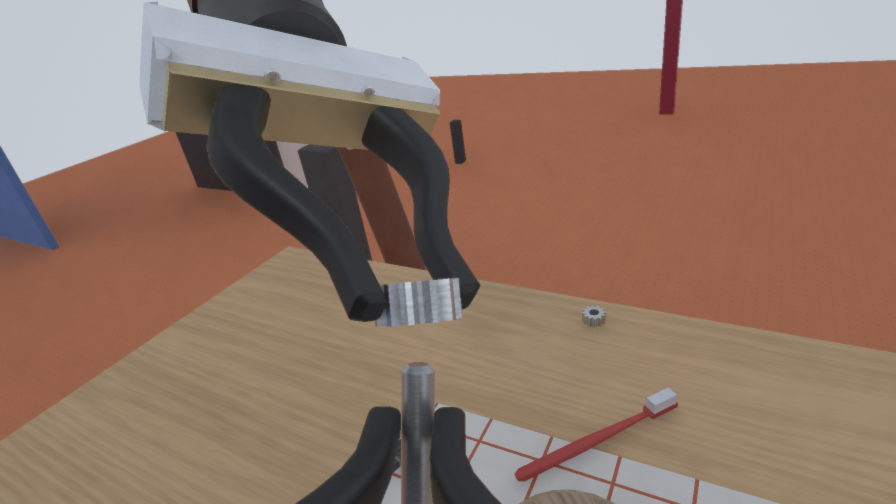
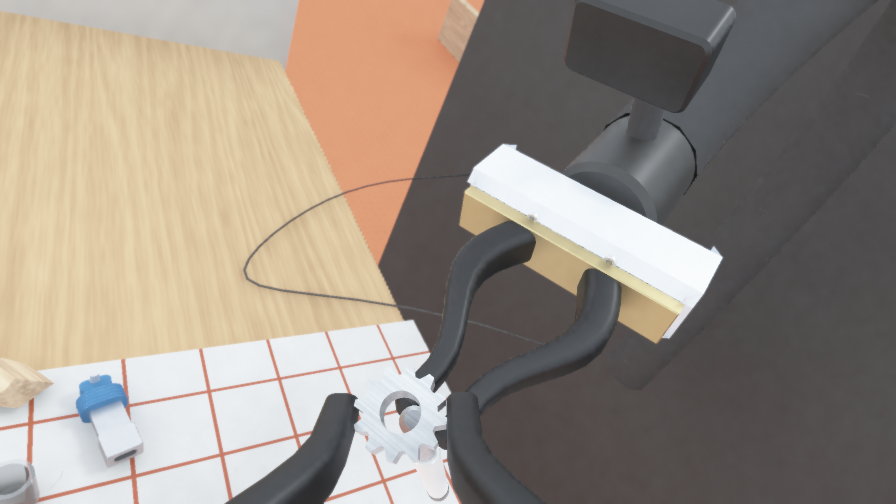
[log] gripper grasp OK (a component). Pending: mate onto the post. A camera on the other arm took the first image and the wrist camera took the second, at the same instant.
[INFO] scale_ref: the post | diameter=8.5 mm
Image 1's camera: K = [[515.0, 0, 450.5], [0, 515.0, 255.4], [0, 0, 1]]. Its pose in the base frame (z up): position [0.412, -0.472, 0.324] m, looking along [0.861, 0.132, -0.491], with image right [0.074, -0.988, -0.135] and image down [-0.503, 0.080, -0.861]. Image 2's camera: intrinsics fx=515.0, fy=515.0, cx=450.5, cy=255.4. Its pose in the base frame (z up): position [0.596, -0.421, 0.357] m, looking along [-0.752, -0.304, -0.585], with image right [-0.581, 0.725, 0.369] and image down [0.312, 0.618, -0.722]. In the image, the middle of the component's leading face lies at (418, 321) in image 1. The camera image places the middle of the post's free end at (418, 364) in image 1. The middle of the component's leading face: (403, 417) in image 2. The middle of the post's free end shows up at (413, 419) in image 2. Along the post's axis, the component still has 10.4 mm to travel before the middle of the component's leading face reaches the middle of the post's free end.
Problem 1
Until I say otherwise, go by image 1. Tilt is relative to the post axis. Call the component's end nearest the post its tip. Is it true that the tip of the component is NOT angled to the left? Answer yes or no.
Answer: yes

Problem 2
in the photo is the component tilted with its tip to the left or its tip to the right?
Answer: right

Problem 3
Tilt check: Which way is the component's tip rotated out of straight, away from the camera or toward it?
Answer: The tip is rotated 4.7° toward the camera.

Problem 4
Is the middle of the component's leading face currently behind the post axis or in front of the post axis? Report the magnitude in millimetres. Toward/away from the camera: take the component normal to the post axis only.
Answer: 2.6 mm behind

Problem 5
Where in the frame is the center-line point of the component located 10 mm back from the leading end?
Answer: (415, 282)

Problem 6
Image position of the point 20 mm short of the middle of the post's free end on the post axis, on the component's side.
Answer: (418, 285)

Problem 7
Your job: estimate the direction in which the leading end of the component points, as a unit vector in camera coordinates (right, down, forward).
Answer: [0.09, 0.99, -0.06]

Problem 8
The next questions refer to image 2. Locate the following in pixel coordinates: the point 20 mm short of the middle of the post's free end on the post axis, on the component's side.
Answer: (406, 398)

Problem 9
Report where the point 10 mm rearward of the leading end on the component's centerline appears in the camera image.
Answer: (400, 411)

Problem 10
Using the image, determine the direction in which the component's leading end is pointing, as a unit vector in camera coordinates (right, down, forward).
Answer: [-0.01, 0.42, 0.91]

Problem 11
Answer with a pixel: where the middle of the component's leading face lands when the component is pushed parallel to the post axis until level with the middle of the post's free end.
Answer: (407, 427)

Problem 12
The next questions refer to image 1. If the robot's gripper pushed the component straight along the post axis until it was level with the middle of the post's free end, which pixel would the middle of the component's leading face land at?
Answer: (418, 361)

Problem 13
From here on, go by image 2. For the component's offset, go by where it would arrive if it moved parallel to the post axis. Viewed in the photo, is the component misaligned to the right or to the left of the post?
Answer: Left

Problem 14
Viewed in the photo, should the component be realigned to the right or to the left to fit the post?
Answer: Right

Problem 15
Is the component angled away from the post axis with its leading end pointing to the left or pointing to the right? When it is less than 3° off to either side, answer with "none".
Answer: none

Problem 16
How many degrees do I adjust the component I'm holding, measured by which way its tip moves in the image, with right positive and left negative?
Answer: 2.0°
